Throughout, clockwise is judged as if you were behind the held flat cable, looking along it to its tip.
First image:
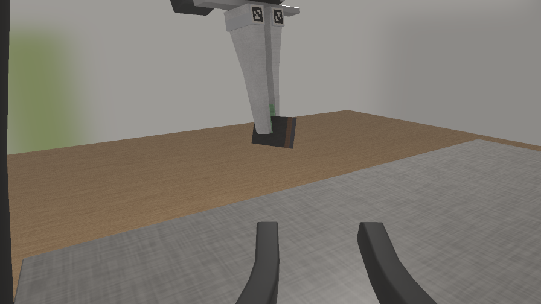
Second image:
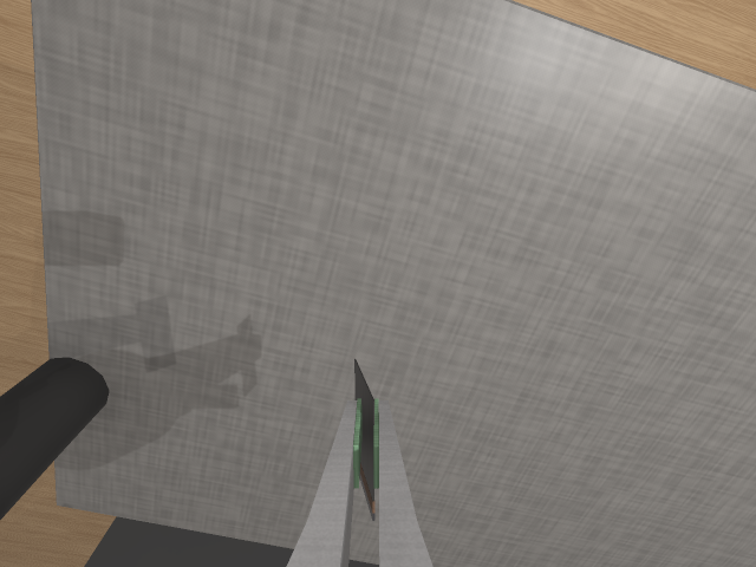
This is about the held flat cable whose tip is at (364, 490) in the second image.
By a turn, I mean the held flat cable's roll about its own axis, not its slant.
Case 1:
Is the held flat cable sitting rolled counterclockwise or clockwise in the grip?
Counterclockwise
